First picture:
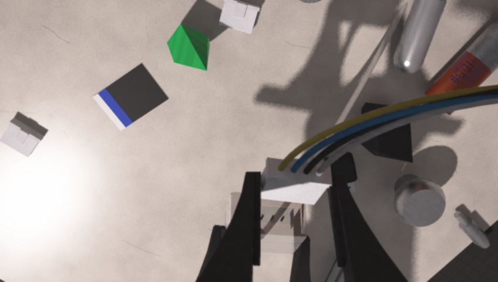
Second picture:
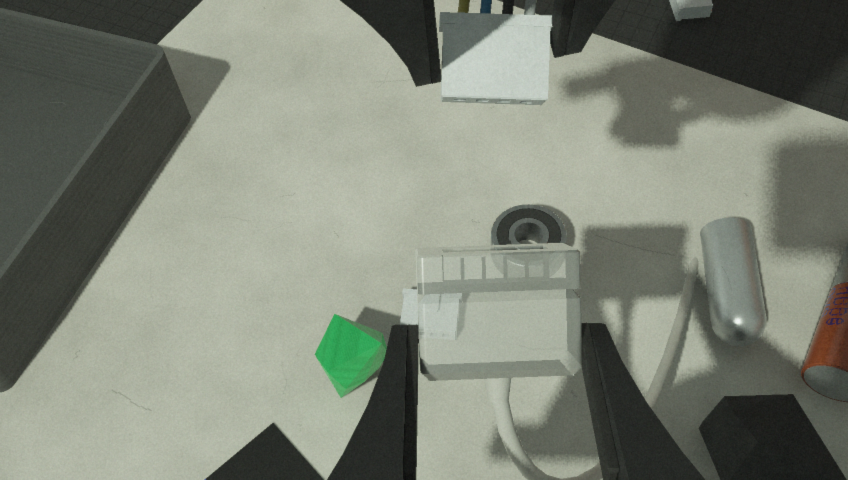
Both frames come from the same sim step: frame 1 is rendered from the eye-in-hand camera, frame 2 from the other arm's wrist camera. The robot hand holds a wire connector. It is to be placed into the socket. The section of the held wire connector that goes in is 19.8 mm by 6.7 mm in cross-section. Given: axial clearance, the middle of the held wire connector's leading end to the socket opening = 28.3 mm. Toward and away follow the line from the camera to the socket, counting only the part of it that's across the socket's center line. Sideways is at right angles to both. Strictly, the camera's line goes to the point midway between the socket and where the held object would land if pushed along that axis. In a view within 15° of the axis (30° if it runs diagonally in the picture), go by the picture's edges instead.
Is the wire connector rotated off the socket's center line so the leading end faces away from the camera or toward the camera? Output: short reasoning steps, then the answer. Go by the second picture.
Leading end at (493, 101)
10 mm back along its center line: (494, 48)
If it were straight, that would be at (491, 47)
The difference has a component of 0.6 px away from the camera
At about 0.76 px/mm, that's 0.6 / 0.76 = 0.8 mm
Its back end leans asin(0.8 / 10) = 5° that way, so its leading end points toward the camera
So: Toward

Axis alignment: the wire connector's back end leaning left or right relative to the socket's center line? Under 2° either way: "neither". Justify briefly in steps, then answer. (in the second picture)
Leading end at (493, 101)
10 mm back along its center line: (494, 48)
If it were straight, that would be at (491, 47)
The difference has a component of 3.2 px right
At about 5.32 px/mm, that's 3.2 / 5.32 = 0.6 mm
Its back end leans asin(0.6 / 10) = 3° that way, so its leading end points left
So: Right

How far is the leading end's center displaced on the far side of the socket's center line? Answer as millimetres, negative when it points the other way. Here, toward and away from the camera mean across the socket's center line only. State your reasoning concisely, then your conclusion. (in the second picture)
The second picture: leading end at (493, 101), socket at (494, 248)
The first picture: leading end at (285, 193), socket at (269, 214)
Let g be the gap along the axis, d the offset away from the second picture's camera, and s the offset to the right in the second picture
s ≈ 0.6 mm
In the second picture it looks 28.0 mm out along the axis: 1.0 g + 0.09 d = 28.0
In the first picture it looks 9.1 mm out along the axis: 0.4 g + 0.85 d + 0.33 s = 9.1
Solving: g = 28.3 mm, d = -2.8 mm
So: -2.8

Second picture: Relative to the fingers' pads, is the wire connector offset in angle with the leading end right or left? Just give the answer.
Left
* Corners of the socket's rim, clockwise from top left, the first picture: (243, 203), (293, 207), (294, 224), (243, 221)
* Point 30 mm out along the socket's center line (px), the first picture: (285, 183)
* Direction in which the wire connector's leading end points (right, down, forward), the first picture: [-0.23, 0.54, 0.81]
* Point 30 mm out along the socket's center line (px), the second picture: (489, 93)
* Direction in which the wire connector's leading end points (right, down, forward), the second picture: [-0.03, 1.00, 0.00]
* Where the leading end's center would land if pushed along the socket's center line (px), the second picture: (497, 250)
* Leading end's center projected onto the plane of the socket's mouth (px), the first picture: (269, 221)

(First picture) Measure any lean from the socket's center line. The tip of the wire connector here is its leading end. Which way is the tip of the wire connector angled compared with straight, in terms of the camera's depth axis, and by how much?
Toward the camera, 5°
